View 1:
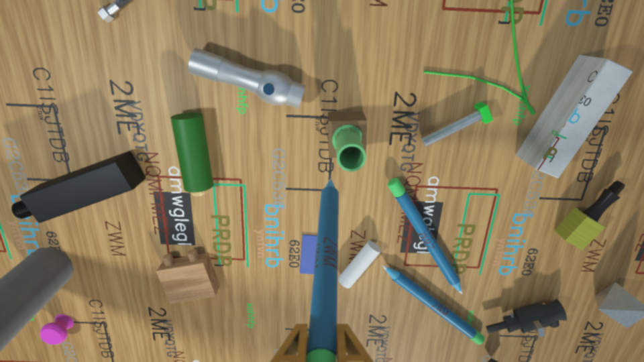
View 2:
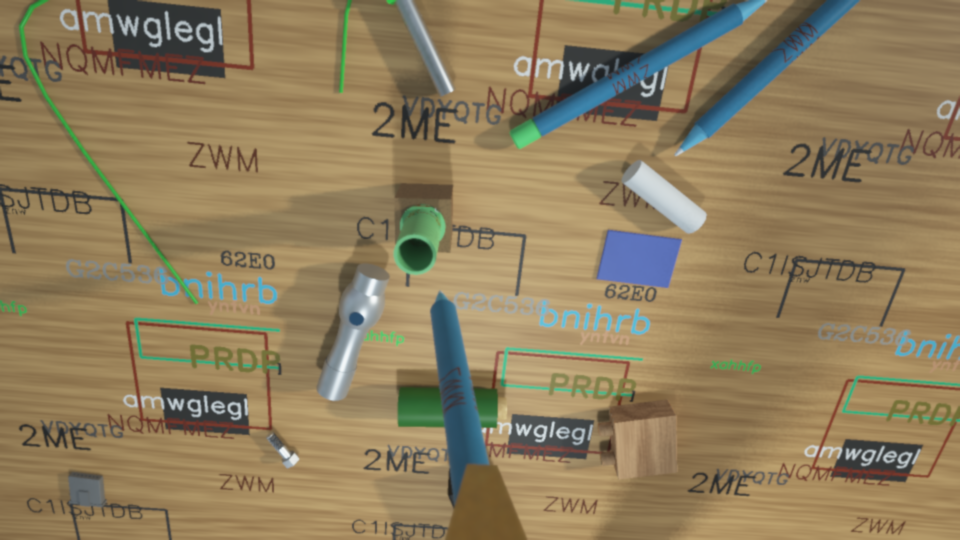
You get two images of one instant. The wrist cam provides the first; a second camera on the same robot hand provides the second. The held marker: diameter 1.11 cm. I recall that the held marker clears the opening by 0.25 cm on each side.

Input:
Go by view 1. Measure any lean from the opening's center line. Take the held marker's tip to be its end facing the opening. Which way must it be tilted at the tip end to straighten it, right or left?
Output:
left
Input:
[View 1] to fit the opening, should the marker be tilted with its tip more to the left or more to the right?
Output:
left
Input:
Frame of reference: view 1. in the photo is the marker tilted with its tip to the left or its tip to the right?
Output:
right
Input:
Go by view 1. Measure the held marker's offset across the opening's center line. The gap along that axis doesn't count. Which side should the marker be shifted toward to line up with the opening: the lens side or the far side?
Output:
the lens side
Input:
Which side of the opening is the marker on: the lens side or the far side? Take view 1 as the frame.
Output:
the far side
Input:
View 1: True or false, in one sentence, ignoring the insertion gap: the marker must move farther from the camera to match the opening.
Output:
False, it must not move farther from the camera.
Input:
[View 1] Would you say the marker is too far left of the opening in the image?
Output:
Yes
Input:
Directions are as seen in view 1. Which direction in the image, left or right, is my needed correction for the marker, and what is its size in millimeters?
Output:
Right, 15 mm
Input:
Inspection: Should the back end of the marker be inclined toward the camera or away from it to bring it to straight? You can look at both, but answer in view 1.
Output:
The back end should be inclined 7.2° toward the camera.
